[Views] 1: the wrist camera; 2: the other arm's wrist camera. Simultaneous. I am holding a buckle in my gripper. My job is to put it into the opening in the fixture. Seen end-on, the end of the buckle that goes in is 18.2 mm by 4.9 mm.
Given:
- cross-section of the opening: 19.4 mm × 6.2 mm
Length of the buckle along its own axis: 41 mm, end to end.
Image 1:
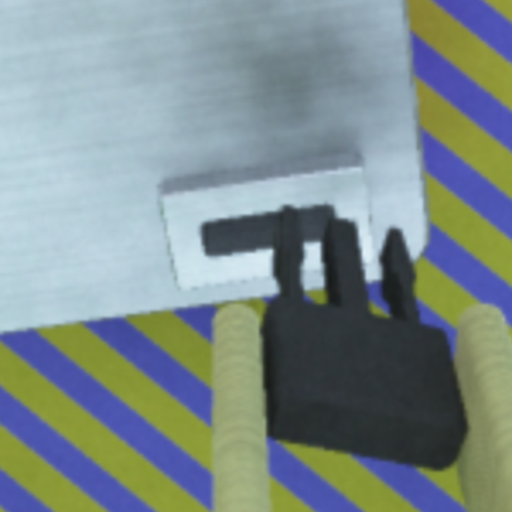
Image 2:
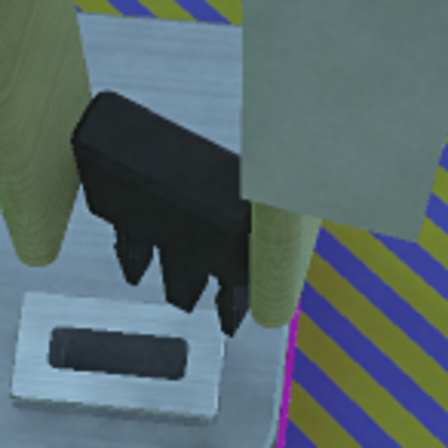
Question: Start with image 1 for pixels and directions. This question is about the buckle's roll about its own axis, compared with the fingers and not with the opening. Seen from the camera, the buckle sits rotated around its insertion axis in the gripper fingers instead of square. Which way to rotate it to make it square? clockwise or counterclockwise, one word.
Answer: counterclockwise
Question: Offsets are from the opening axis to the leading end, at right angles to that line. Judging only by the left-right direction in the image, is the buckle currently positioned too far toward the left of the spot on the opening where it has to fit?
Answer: No
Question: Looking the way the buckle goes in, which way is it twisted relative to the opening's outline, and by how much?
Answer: Clockwise, 23°
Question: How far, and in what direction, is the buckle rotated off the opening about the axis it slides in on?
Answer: 23 degrees clockwise
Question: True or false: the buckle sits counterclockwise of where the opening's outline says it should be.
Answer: False.
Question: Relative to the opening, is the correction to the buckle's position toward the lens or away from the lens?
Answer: Away from the lens
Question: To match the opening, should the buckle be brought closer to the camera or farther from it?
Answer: Farther
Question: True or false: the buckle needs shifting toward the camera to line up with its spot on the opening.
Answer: False
